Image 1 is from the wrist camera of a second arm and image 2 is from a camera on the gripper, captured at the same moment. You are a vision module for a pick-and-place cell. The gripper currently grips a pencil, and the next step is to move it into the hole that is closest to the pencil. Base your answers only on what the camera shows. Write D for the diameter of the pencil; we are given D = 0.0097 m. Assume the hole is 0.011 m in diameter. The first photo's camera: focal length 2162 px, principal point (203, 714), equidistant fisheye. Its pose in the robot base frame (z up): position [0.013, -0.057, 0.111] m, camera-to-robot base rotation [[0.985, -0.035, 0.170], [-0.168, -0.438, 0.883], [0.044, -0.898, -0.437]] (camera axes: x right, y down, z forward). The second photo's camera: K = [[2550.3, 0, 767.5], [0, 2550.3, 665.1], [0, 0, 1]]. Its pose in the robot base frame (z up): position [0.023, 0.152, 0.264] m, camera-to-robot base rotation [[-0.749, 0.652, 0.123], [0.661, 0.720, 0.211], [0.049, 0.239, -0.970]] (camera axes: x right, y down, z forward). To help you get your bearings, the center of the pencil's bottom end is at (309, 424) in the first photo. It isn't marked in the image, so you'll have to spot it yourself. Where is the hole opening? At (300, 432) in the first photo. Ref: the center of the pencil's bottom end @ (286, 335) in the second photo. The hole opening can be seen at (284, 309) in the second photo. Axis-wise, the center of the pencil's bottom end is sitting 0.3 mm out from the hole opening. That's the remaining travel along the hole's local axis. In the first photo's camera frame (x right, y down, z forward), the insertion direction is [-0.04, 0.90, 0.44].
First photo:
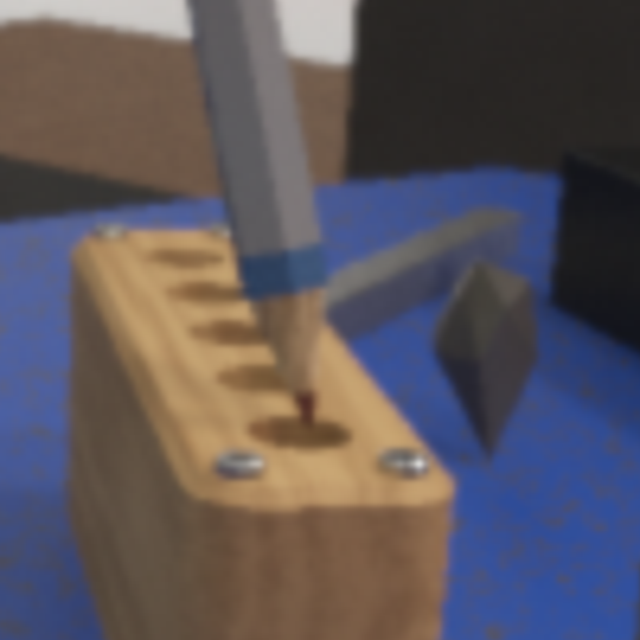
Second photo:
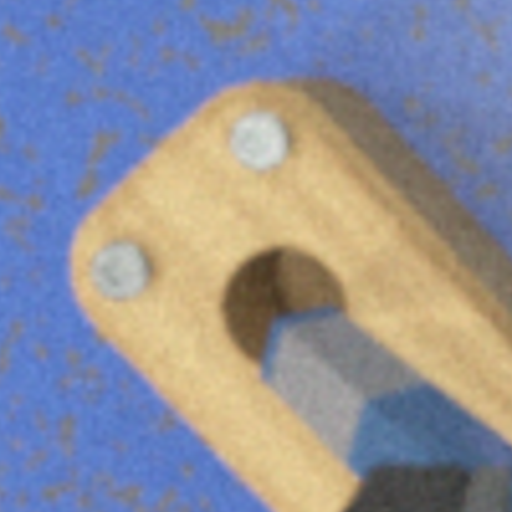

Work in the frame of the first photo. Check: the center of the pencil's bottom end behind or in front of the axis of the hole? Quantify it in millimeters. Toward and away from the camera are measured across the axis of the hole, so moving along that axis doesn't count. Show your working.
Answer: Leading end at (309, 424), hole at (300, 432)
Gap along the axis ≈ 0.3 mm
Pushed straight in, it lands at (309, 427)
Its miss has a component of 6.0 px away from the viewer
Scale that way ≈ 3.03 px/mm
Offset = 6.0 / 3.03 = 2.0 mm
Final answer: 2.0 mm behind

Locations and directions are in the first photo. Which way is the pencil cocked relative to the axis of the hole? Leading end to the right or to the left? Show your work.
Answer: Leading end at (309, 424)
30 mm back along its center line: (256, 139)
If it were straight, that would be at (327, 139)
The difference has a component of 71.2 px to the left
At about 9.96 px/mm, that's 71.2 / 9.96 = 7.1 mm
Its tail end leans asin(7.1 / 30) = 14° that way, so its leading end points to the right
Final answer: right

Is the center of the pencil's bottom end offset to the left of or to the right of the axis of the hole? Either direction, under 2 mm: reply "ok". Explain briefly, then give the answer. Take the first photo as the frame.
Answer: Leading end at (309, 424), hole at (300, 432)
Gap along the axis ≈ 0.3 mm
Pushed straight in, it lands at (309, 427)
Its miss has a component of 8.9 px to the right
Scale that way ≈ 9.71 px/mm
Offset = 8.9 / 9.71 = 0.9 mm
Final answer: ok

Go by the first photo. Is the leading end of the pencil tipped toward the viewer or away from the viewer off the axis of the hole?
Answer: toward
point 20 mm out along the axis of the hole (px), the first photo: (311, 243)
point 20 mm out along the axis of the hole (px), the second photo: (250, 335)
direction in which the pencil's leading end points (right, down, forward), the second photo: [-0.34, -0.27, 0.90]
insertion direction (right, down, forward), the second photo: [-0.05, -0.24, 0.97]
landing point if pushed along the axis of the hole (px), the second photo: (287, 334)

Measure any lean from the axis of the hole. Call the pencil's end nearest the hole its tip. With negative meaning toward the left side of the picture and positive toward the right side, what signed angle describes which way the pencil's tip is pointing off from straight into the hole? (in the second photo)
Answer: -17°
